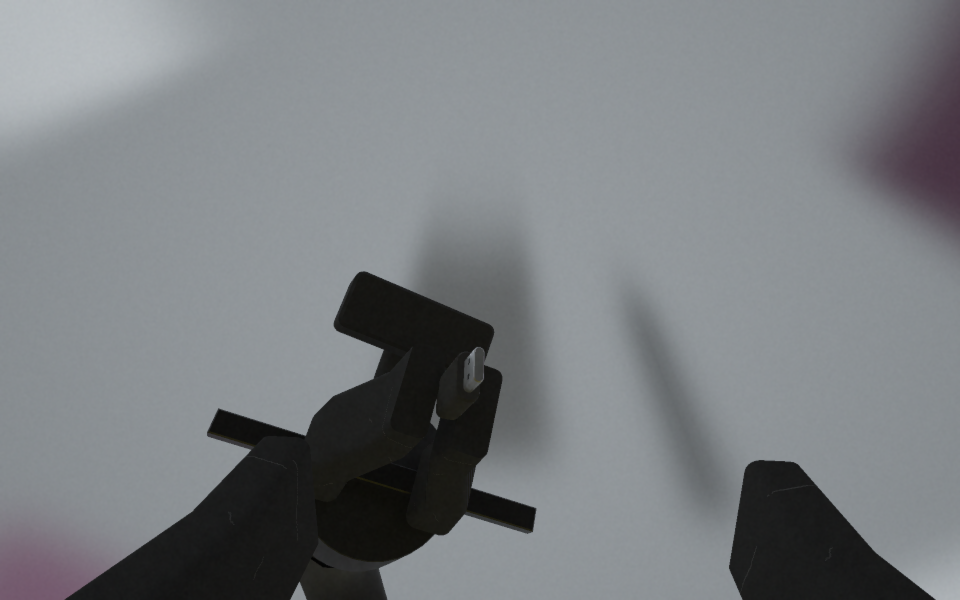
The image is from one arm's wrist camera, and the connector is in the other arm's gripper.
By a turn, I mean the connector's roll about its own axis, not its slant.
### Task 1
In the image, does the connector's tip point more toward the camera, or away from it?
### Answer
toward
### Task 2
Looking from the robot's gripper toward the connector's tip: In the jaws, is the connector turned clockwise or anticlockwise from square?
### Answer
clockwise
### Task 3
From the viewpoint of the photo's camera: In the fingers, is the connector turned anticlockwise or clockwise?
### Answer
anticlockwise
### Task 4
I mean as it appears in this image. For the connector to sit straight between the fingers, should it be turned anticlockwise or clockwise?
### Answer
clockwise
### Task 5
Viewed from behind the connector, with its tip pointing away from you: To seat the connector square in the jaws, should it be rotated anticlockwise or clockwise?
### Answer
anticlockwise
